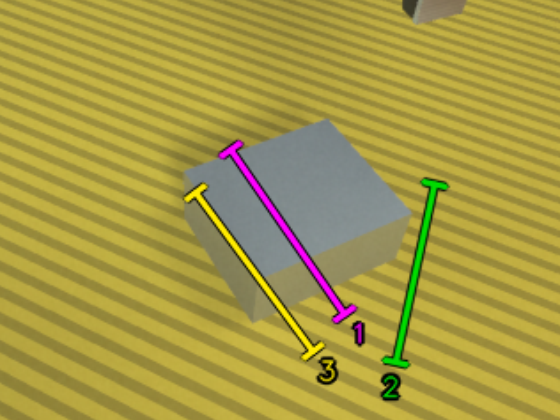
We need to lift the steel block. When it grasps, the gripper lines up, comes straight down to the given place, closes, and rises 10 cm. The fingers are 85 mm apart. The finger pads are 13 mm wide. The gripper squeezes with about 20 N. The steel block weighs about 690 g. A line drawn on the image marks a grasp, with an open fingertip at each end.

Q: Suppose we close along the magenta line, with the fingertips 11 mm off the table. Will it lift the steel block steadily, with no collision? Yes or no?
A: Yes
